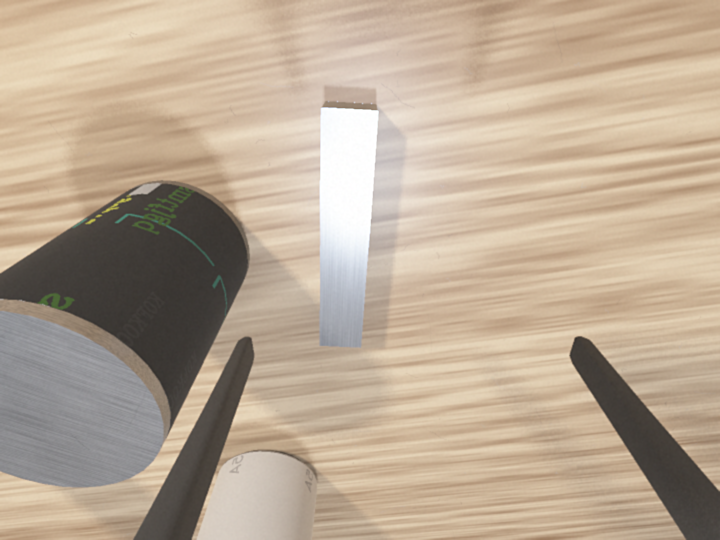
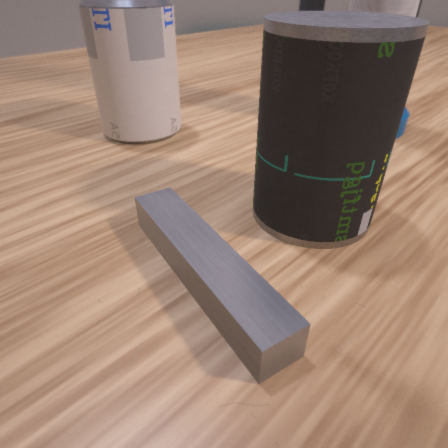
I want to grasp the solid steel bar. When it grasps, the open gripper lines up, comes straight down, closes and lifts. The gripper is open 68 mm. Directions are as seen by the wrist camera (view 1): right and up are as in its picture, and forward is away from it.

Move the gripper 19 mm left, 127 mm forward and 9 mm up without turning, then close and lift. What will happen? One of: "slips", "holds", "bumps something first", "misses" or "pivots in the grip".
holds
